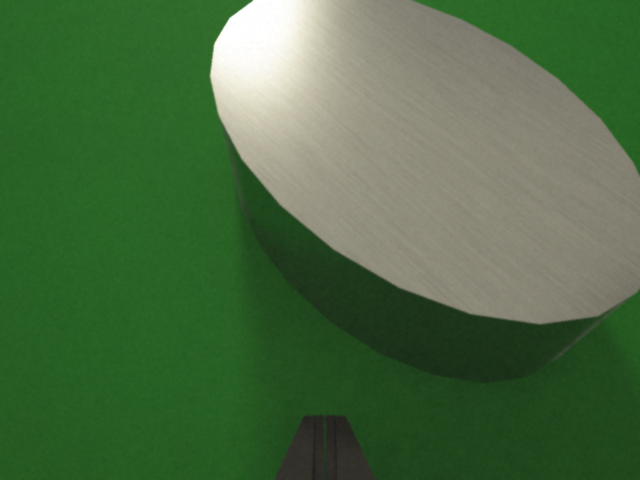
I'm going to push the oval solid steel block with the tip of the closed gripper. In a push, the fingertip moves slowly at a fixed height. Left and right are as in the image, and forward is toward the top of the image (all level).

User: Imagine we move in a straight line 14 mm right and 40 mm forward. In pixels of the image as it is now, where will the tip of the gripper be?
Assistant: (375, 268)

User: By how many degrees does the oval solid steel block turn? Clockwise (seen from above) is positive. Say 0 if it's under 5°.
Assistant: 0

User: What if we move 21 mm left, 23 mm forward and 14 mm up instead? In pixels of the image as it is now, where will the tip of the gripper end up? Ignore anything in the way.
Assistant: (233, 305)

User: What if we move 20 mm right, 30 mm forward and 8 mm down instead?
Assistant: (395, 314)

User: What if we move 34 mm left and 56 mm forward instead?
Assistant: (207, 220)
